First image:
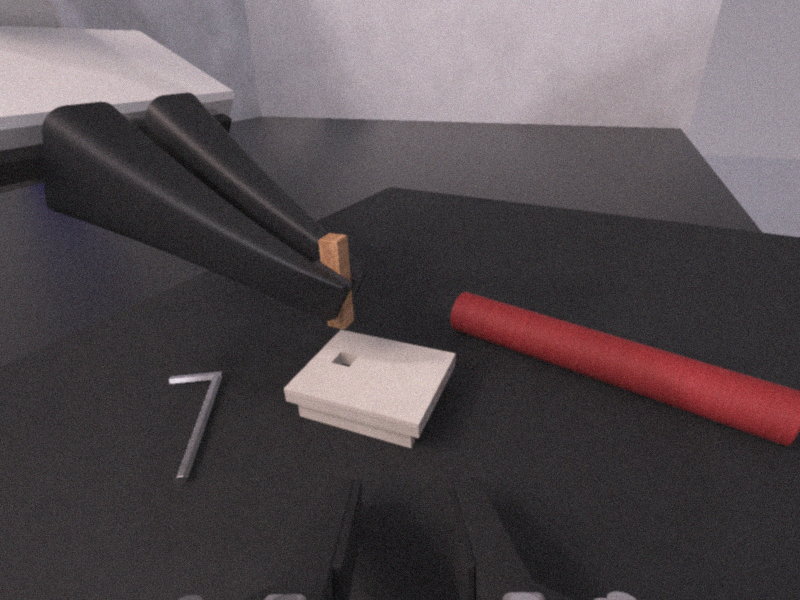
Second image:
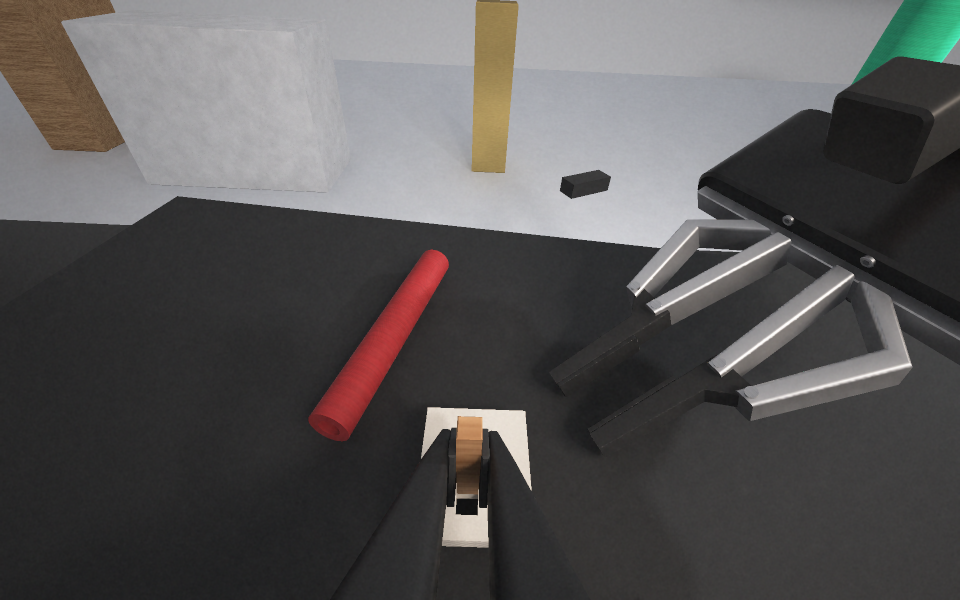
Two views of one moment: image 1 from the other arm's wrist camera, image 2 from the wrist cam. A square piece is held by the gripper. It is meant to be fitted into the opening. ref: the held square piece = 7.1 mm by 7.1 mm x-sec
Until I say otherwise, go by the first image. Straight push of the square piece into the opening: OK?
Yes. It's lined up and straight, so push it straight in.
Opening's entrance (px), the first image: (345, 359)
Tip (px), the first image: (341, 323)
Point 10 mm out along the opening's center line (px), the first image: (343, 337)
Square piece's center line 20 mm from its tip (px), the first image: (336, 275)
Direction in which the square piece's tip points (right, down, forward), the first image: [0.02, 0.88, 0.47]
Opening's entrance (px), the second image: (467, 503)
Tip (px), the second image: (467, 483)
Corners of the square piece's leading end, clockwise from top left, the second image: (457, 472), (478, 473), (478, 494), (456, 494)
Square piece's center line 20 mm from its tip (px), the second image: (468, 453)
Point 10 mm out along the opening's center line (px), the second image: (467, 490)
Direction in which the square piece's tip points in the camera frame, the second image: [-0.04, 0.75, 0.66]
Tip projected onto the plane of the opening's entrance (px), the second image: (466, 503)
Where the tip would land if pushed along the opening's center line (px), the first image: (344, 358)
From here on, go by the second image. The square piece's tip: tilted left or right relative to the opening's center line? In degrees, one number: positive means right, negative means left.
0
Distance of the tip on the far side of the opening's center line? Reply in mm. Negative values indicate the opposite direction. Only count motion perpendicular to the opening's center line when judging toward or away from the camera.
-0.3
